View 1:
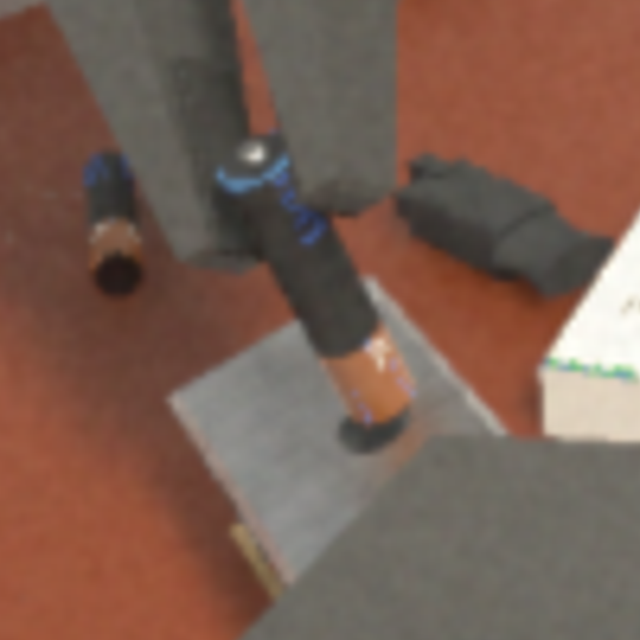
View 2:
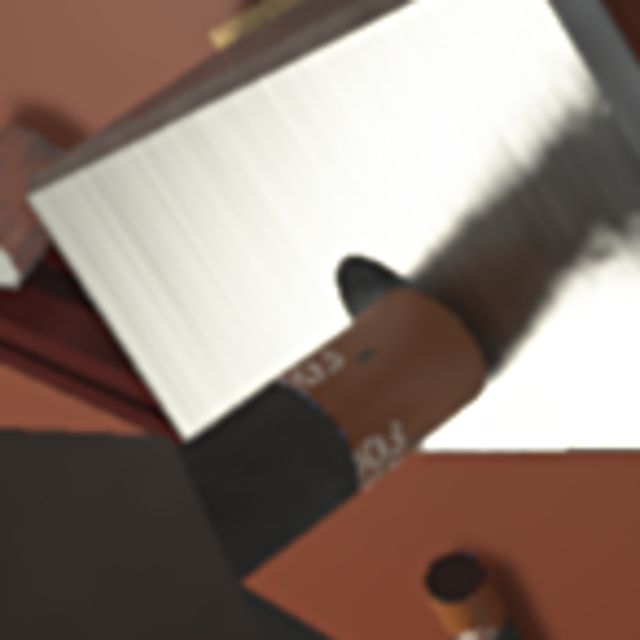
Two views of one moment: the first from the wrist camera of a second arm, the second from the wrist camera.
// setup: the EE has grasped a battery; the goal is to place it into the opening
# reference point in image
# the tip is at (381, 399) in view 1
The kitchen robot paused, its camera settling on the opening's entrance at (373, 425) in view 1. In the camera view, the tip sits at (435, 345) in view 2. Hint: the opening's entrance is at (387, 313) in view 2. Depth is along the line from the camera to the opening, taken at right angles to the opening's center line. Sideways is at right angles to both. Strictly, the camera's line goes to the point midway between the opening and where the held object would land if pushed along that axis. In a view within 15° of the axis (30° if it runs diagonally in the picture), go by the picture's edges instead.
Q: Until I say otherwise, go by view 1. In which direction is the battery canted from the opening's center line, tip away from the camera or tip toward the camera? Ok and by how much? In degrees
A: Away, 1°

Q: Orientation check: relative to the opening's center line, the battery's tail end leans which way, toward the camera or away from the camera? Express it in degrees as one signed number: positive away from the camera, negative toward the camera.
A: -1

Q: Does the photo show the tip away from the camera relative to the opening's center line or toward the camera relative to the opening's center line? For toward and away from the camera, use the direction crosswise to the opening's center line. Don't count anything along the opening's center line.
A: Away

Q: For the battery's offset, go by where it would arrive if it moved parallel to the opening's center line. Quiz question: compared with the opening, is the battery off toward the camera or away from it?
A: Away from it

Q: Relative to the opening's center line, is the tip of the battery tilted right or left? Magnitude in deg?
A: Right, 2°

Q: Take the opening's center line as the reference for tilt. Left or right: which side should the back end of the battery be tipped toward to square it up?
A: Right

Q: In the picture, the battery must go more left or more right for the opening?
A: More left

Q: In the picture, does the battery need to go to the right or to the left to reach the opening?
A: It needs to go to the left.
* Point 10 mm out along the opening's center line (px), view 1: (348, 374)
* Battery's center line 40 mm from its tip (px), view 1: (267, 182)
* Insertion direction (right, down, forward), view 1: [0.34, 0.60, 0.72]
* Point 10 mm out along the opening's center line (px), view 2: (295, 384)
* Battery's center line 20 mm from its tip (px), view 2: (239, 491)
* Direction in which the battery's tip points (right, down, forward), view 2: [0.80, -0.52, 0.29]
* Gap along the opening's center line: 0.3 mm
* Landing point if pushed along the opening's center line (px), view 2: (438, 343)
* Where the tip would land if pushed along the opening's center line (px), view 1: (382, 400)

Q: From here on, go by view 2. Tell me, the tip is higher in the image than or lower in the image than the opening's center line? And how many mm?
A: Lower, 4.2 mm

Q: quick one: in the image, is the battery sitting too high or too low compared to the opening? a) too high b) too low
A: b
